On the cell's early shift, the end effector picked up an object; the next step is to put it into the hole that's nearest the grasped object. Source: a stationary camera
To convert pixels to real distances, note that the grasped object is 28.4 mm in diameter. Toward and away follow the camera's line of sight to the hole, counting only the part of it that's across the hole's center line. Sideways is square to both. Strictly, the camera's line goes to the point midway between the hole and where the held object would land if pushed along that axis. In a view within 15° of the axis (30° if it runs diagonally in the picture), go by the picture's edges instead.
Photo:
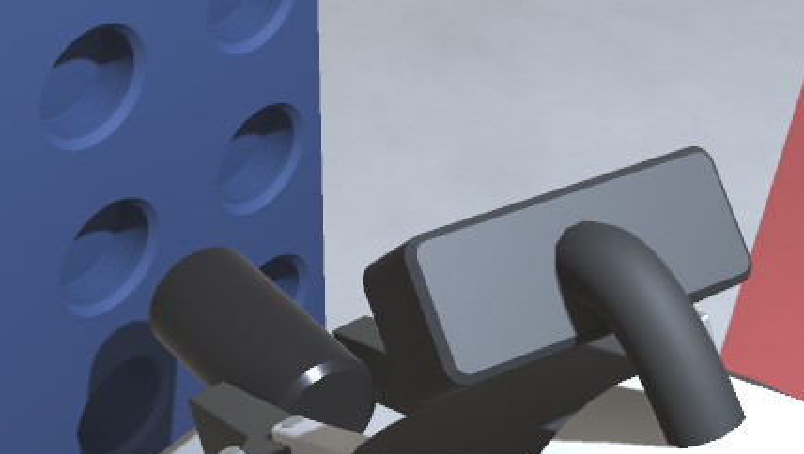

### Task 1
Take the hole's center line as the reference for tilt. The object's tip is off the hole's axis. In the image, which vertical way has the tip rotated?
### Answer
Up
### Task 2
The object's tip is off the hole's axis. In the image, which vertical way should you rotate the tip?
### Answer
Down
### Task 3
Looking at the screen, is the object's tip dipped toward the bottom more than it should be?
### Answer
No
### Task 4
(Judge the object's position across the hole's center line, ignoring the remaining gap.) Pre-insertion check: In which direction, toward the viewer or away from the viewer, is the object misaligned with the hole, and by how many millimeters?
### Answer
Away from the viewer, 2 mm
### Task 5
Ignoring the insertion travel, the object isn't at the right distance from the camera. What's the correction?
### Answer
Bring it closer to the camera.
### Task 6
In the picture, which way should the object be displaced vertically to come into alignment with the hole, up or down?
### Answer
Down
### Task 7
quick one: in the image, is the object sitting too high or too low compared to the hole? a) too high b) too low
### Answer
a
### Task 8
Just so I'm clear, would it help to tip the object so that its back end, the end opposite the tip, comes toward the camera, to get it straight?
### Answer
No
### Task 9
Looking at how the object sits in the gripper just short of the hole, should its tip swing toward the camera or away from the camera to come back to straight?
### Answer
Its tip should swing 14.5° toward the camera.
